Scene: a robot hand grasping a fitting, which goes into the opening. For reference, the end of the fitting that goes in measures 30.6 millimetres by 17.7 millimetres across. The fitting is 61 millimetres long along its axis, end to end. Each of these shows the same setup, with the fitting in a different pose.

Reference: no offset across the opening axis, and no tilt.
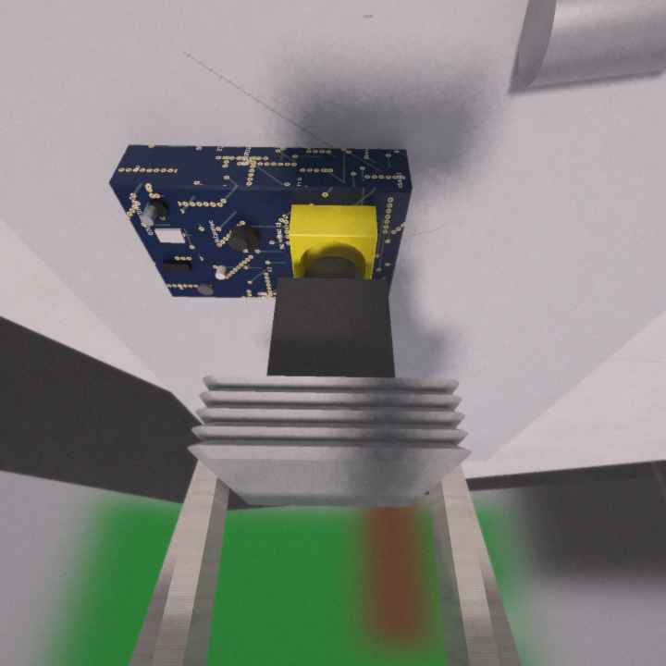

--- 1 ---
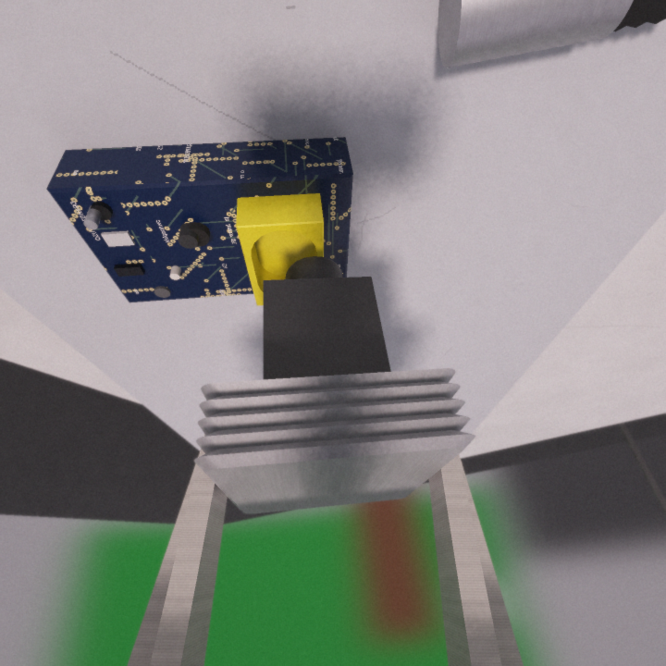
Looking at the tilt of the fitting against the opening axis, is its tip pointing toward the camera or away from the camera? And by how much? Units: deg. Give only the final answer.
0.0°
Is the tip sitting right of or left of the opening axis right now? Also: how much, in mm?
8.4 mm right
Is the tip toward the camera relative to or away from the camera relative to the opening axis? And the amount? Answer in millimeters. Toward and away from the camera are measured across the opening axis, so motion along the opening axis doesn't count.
0.2 mm away
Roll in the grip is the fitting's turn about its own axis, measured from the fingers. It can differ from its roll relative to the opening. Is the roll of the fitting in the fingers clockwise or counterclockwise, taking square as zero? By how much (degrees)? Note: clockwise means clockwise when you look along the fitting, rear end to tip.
2.9° clockwise
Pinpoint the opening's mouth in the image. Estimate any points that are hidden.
[286, 269]

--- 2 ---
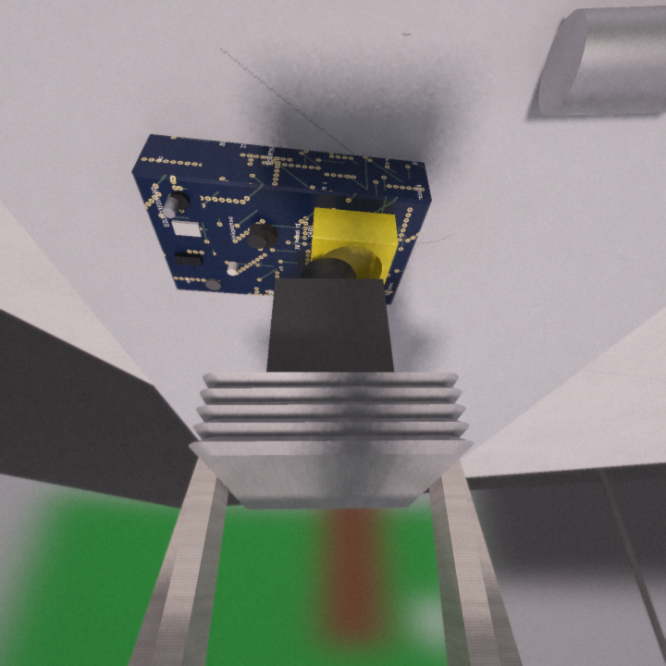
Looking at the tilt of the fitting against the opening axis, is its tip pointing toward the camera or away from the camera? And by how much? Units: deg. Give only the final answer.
1.6° away
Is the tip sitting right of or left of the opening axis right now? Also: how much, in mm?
6.4 mm left
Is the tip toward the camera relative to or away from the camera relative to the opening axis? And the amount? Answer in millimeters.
2.2 mm toward
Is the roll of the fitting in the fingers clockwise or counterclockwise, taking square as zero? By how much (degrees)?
1.0° clockwise
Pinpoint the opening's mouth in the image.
[347, 282]

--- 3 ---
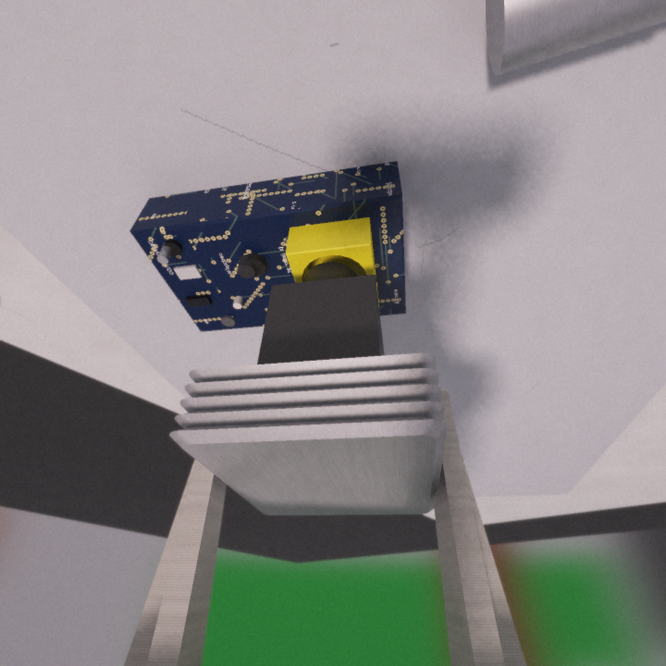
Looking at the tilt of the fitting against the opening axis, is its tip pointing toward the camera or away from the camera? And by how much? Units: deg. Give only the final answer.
0.0°
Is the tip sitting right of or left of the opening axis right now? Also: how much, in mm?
0.9 mm left
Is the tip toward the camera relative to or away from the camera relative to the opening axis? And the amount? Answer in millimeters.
0.1 mm away
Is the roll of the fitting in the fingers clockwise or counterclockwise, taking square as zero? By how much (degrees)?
10.5° counterclockwise
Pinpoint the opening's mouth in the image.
[337, 294]
